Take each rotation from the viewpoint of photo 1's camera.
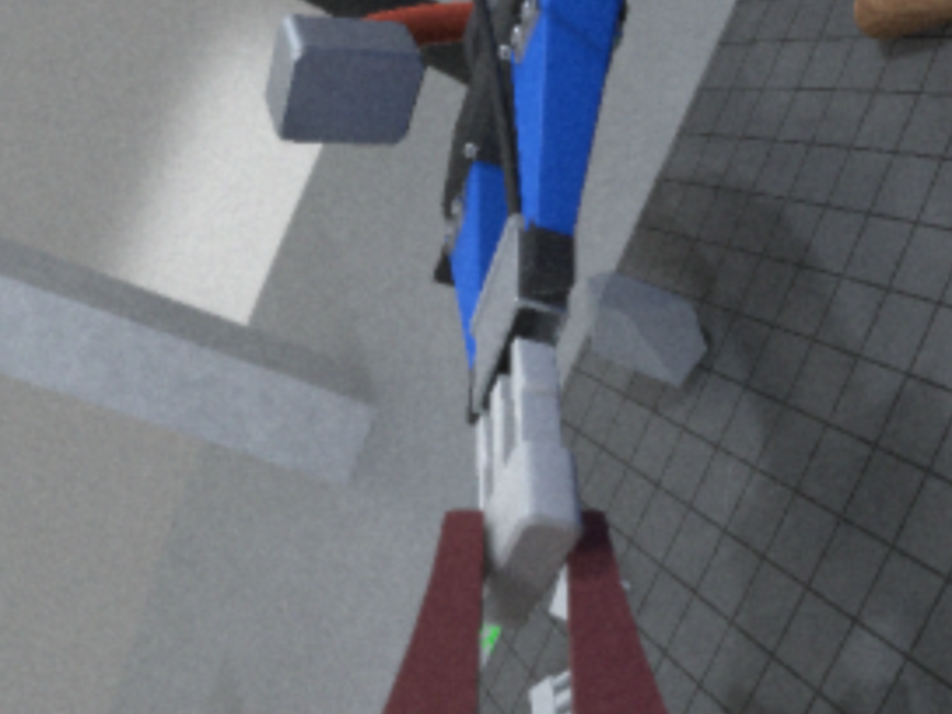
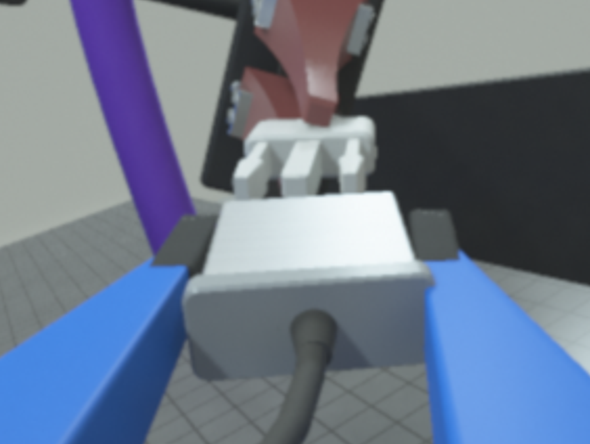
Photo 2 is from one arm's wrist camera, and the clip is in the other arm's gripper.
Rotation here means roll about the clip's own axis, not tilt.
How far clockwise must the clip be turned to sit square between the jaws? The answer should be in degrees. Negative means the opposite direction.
-19
